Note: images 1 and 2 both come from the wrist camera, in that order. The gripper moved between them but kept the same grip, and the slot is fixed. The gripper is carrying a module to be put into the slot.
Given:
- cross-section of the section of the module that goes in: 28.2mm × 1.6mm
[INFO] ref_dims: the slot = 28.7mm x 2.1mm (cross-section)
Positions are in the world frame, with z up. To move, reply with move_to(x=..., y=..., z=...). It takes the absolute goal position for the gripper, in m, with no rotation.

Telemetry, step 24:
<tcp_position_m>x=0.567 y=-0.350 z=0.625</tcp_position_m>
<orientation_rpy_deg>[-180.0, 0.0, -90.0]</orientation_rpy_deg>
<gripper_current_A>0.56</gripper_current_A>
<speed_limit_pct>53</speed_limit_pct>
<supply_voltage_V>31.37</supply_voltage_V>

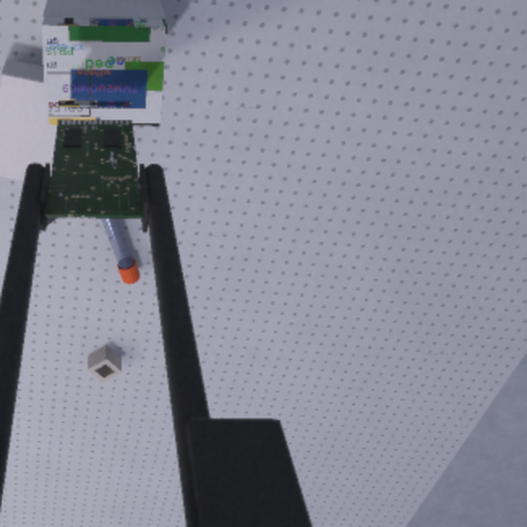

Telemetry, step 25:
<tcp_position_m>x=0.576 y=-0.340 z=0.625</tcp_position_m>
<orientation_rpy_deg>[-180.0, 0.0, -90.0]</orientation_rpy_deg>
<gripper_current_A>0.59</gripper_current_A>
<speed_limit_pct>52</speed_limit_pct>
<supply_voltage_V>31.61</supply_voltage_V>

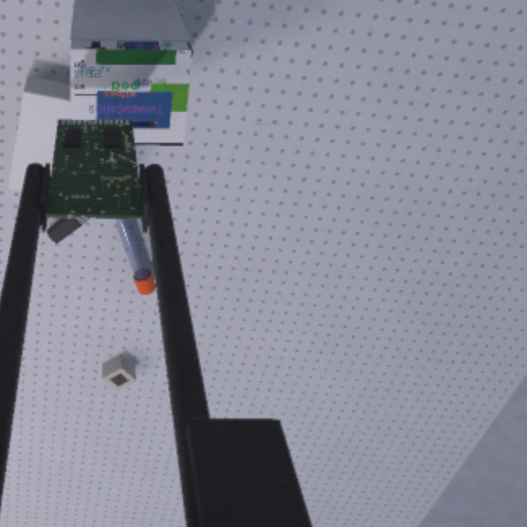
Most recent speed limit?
52%
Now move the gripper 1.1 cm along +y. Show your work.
Now at x=0.576 y=-0.340 z=0.625
Move by x=0.000 y=0.011 z=0.000
x: 0.576 + 0.000 = 0.576
y: -0.340 + 0.011 = -0.329
z: 0.625 + 0.000 = 0.625
Answer: move_to(x=0.576, y=-0.329, z=0.625)
